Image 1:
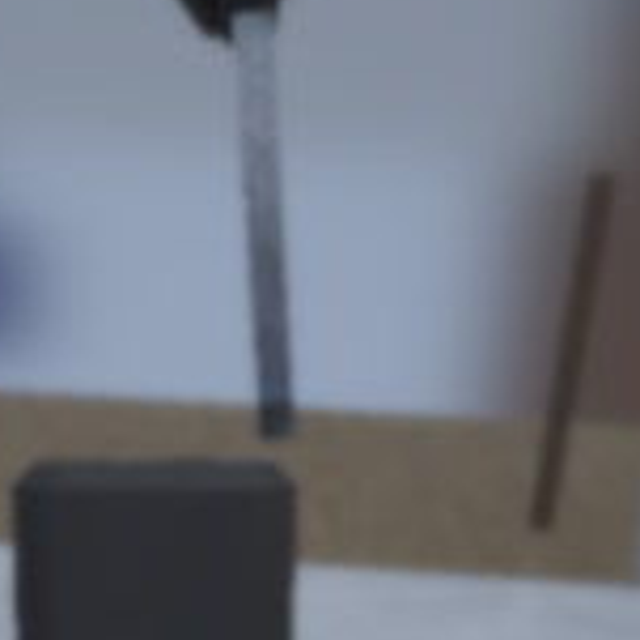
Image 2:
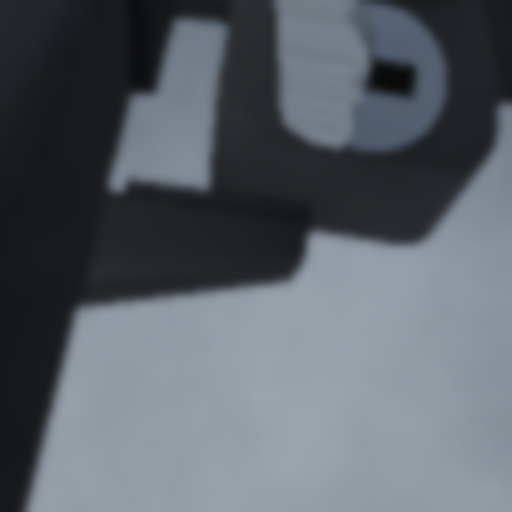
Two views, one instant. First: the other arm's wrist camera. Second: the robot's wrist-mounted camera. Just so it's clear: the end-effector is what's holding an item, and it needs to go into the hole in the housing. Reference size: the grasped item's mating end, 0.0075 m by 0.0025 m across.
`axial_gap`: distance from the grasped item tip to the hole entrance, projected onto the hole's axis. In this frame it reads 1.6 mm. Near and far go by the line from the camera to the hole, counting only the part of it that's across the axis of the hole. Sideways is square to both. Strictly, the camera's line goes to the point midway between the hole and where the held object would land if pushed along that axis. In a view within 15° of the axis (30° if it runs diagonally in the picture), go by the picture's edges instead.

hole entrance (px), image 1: (192, 459)
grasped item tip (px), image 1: (276, 439)
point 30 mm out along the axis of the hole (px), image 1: (194, 41)
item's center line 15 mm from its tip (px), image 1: (263, 225)
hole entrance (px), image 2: (371, 74)
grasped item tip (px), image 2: (329, 131)
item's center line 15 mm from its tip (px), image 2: (330, 53)
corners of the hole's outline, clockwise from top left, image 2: (328, 50), (418, 65), (415, 100), (324, 84)
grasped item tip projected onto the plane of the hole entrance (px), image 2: (327, 136)
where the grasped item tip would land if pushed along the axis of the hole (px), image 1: (275, 460)
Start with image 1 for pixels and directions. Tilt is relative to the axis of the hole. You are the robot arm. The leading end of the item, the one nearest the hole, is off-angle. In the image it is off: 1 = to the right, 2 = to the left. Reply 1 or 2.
1
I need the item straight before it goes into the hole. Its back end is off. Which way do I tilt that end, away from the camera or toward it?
Away from the camera.
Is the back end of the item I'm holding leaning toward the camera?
Yes.
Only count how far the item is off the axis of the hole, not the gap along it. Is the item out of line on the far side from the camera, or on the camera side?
On the camera side, 2.8 mm.
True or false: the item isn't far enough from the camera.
True
